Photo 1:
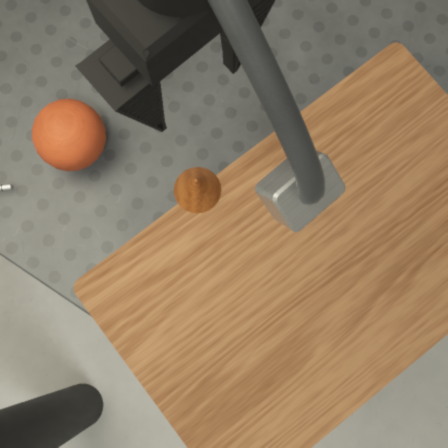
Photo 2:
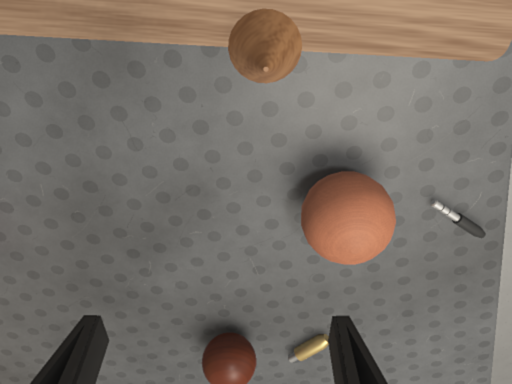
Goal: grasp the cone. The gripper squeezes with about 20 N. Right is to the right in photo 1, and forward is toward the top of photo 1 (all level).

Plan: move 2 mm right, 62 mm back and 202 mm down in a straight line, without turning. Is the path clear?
Yes.
